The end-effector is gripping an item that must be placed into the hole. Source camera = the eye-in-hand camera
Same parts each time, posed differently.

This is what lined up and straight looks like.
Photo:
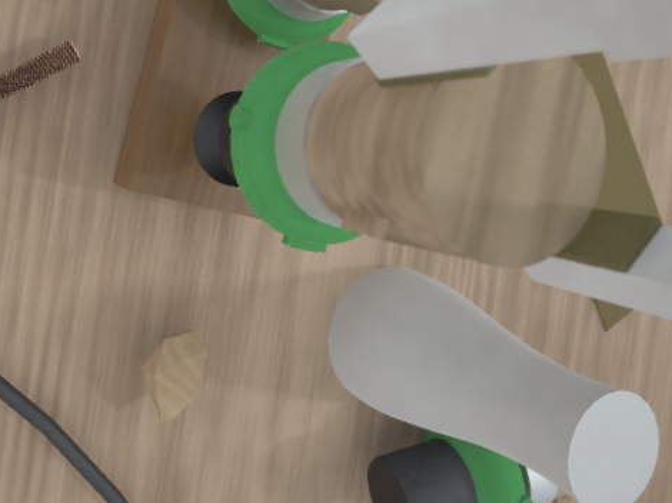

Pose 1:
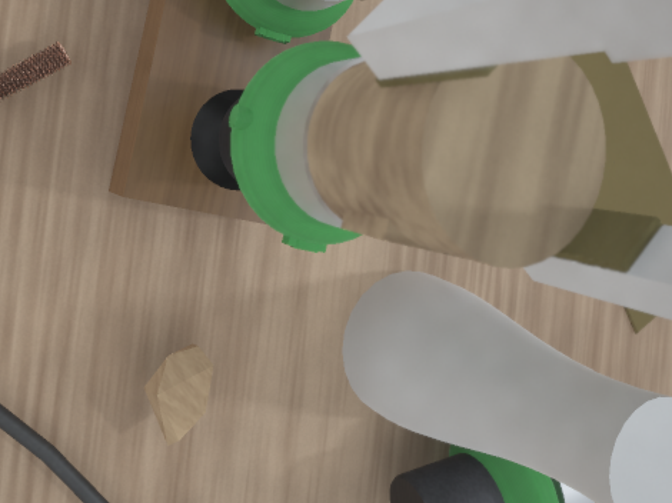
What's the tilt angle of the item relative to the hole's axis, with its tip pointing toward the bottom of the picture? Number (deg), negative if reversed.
-2

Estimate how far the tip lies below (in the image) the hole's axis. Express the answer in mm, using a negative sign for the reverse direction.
0

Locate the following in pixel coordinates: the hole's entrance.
(239, 139)

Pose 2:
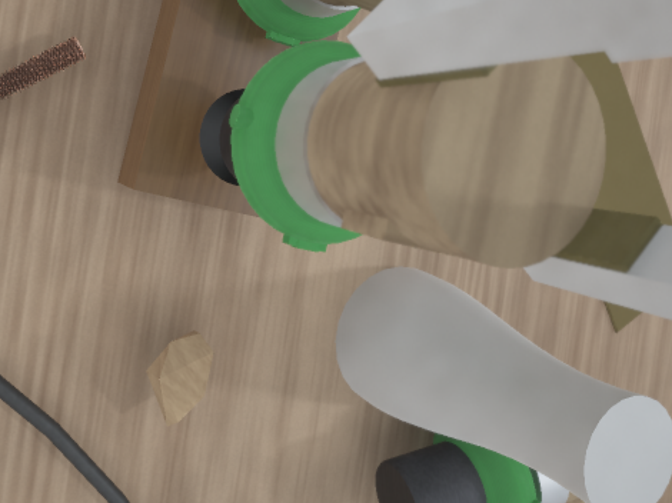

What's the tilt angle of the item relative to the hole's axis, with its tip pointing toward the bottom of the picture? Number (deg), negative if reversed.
0

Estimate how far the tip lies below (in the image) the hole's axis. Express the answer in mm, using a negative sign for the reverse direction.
0

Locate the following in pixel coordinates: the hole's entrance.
(246, 137)

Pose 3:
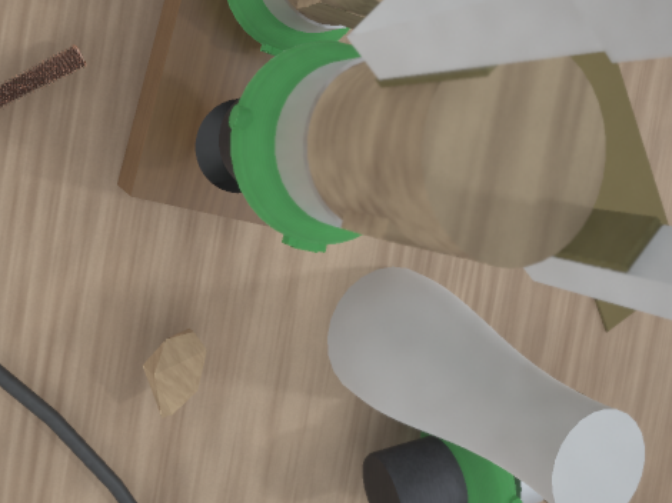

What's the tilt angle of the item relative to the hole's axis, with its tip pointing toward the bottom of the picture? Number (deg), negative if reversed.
3

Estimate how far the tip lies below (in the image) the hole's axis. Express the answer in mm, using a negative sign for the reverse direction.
-3

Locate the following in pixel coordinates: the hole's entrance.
(241, 146)

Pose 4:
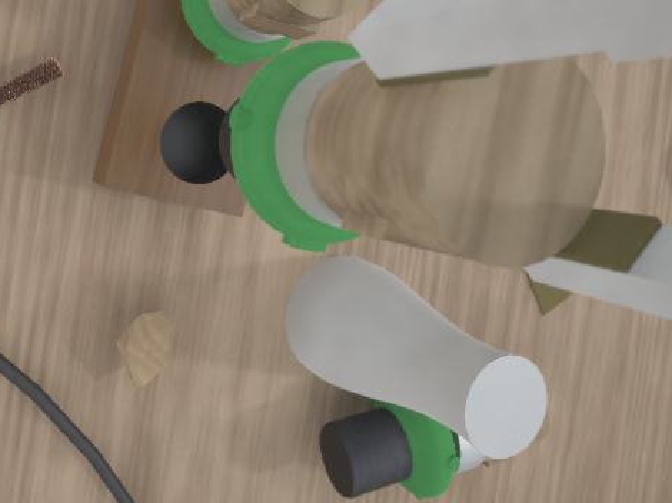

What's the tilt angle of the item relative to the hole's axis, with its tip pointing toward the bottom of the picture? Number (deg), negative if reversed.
0

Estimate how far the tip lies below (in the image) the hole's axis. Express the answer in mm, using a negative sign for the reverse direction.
-2

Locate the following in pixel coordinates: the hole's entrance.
(200, 143)

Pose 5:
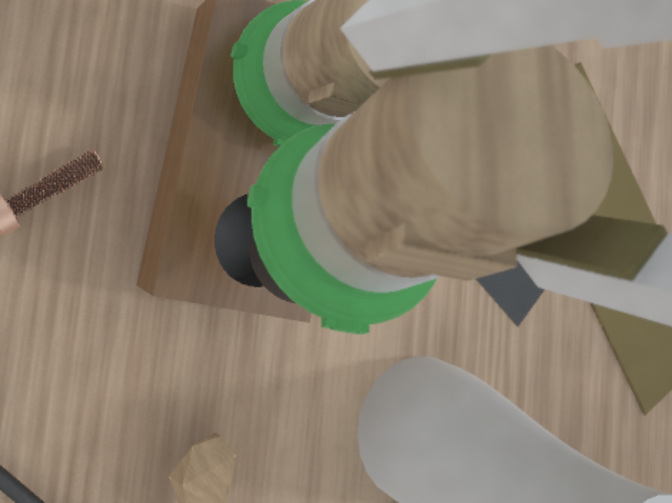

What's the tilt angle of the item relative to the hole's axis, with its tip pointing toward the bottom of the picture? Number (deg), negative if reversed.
15

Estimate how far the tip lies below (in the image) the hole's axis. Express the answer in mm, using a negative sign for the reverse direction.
2

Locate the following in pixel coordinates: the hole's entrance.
(259, 239)

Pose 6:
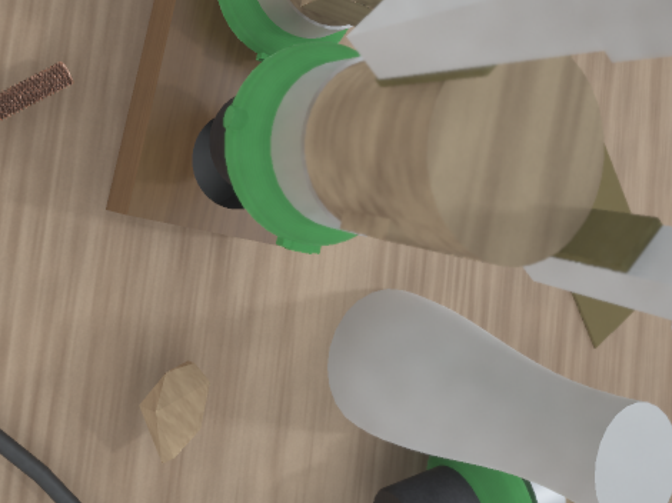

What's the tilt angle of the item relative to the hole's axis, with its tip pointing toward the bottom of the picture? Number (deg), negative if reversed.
-3

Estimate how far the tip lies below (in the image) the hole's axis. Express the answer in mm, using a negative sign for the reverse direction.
-5

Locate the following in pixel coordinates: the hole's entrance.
(238, 160)

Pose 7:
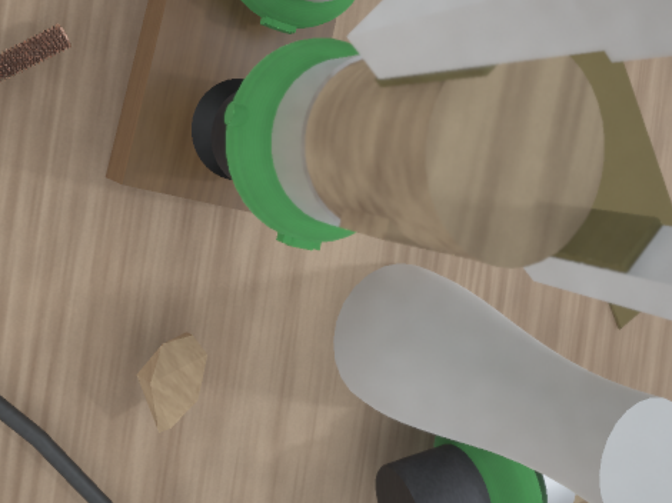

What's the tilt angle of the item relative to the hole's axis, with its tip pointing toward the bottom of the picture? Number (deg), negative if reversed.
0

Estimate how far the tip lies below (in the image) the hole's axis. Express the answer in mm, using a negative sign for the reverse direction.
2

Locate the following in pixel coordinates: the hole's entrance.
(240, 129)
